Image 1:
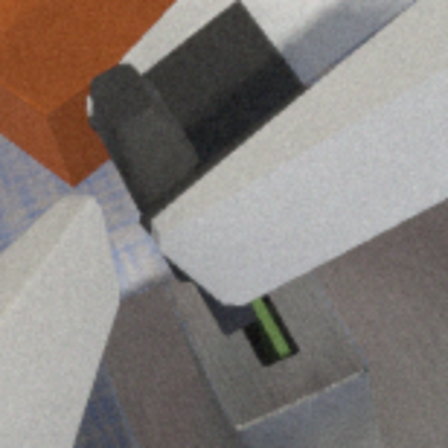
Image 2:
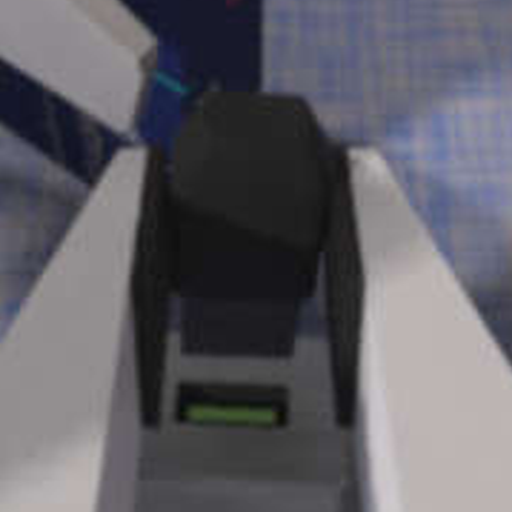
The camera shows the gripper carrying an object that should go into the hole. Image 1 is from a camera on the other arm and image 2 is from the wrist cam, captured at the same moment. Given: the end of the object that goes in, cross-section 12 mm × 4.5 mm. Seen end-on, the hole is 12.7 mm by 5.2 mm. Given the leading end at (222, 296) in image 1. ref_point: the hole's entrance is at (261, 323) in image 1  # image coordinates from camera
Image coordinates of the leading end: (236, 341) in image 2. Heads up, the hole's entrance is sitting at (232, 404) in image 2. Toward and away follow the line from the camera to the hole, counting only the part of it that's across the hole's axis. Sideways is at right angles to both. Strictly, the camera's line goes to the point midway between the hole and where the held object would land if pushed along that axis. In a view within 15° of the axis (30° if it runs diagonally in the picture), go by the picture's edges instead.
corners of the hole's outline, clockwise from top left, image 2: (176, 380), (289, 385), (288, 428), (172, 423)

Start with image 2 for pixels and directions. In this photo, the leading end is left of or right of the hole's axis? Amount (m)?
0.0007 m right

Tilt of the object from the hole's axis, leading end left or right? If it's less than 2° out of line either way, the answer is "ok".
left
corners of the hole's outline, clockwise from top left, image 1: (224, 296), (261, 281), (301, 352), (262, 368)
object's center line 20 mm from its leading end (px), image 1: (166, 186)

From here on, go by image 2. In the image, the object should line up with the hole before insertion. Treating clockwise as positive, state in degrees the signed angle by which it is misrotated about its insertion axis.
-3°

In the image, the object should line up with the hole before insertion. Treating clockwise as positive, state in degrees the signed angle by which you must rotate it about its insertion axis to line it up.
+3°
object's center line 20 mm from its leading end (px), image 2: (247, 218)

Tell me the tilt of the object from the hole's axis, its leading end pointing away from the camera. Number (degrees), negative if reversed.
-6
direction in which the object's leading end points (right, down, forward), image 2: [-0.06, 0.64, 0.77]
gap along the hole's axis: 0.0077 m
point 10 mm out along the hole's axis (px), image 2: (230, 362)
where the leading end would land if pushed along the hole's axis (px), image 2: (237, 374)

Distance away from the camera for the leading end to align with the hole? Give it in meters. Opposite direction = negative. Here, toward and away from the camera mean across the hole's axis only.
-0.0037

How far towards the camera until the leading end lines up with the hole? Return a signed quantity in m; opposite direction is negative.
0.0037
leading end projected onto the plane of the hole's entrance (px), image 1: (233, 332)
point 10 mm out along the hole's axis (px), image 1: (248, 275)
